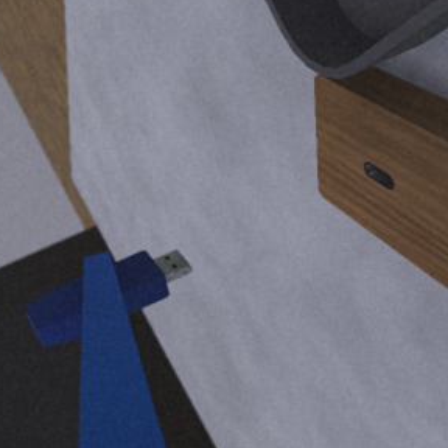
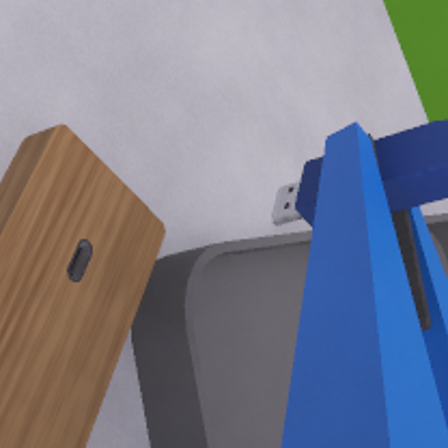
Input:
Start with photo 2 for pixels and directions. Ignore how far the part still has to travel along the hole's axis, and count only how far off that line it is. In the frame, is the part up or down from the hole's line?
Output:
It's up from the line in the frame.
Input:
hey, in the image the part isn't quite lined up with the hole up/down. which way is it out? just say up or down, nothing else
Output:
up
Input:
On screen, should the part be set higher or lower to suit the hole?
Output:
lower
